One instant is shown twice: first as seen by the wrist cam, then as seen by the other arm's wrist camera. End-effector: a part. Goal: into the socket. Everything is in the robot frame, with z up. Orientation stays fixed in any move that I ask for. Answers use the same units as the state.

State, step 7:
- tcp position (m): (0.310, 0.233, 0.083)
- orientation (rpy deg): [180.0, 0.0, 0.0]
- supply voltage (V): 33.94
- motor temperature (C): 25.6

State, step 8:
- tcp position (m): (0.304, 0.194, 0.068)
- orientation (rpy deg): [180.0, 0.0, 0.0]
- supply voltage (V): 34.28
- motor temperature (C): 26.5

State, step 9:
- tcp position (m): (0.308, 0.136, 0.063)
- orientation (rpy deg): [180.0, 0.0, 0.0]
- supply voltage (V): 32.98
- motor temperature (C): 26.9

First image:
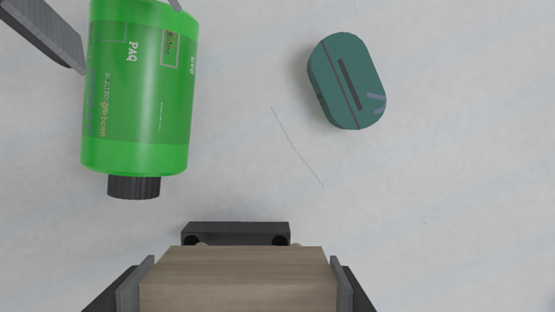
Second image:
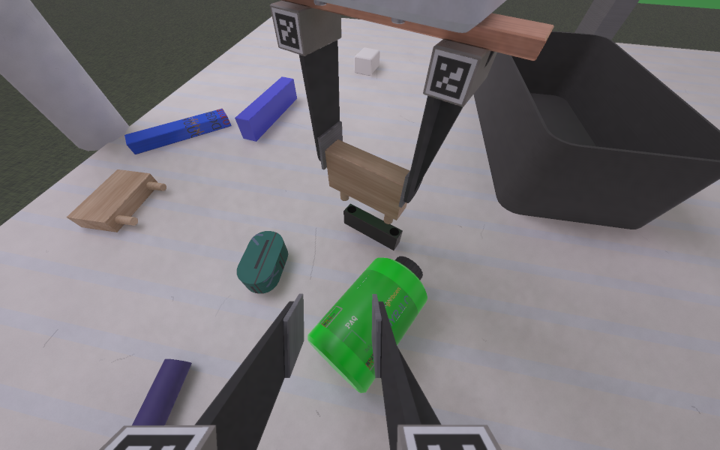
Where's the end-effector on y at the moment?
0.136
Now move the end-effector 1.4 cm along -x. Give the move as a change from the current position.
(-0.014, 0.000, 0.000)
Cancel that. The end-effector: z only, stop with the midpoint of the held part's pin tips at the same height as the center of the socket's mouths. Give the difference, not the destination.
(0.000, 0.000, -0.010)
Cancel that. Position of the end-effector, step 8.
(0.304, 0.194, 0.068)
